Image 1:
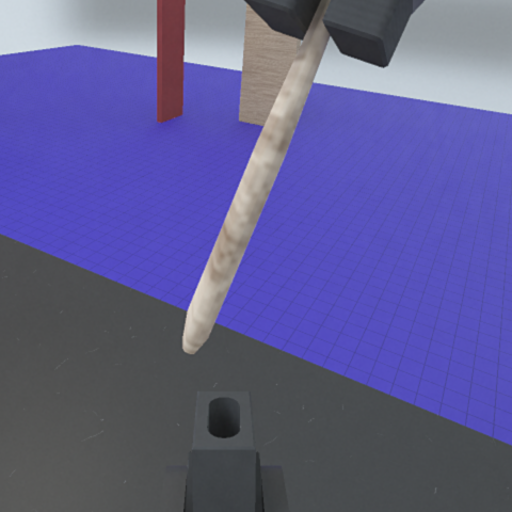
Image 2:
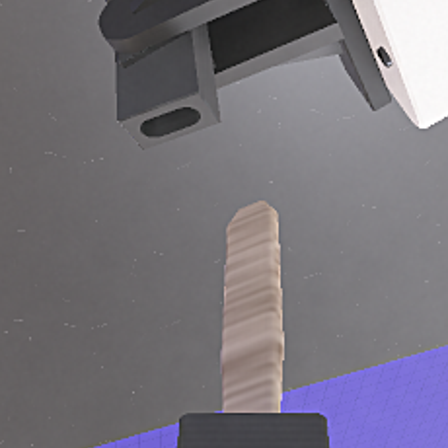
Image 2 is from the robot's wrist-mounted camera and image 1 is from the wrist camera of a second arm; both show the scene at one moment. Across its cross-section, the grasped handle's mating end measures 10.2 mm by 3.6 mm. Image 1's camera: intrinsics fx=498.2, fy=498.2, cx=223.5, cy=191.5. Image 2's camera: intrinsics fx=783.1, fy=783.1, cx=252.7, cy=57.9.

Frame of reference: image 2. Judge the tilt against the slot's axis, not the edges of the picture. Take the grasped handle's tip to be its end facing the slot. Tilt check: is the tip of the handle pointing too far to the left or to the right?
right
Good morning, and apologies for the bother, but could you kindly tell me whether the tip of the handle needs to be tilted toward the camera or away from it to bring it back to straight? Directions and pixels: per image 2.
Toward
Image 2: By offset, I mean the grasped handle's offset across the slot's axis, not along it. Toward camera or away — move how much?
1.4 mm toward the camera.
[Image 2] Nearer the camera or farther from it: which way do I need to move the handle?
Nearer the camera.
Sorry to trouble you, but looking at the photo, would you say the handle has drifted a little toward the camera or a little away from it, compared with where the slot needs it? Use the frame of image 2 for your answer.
away
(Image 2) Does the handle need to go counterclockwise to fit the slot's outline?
No
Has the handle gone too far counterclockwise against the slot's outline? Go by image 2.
Yes
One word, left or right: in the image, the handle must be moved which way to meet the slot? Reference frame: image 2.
left
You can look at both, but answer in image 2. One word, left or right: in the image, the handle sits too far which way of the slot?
right
